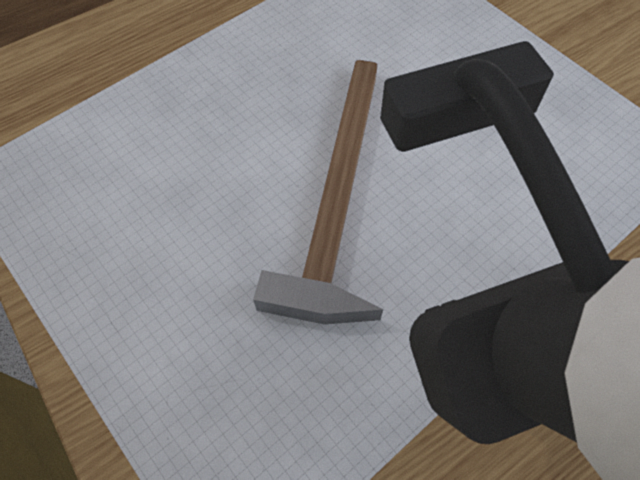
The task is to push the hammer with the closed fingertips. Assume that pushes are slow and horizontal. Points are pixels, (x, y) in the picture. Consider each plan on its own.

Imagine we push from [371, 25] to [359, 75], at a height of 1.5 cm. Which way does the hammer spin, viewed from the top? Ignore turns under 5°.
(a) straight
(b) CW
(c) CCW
a

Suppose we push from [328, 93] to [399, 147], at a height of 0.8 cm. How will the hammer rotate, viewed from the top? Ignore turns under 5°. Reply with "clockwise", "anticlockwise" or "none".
clockwise

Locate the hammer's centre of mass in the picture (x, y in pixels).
[313, 279]
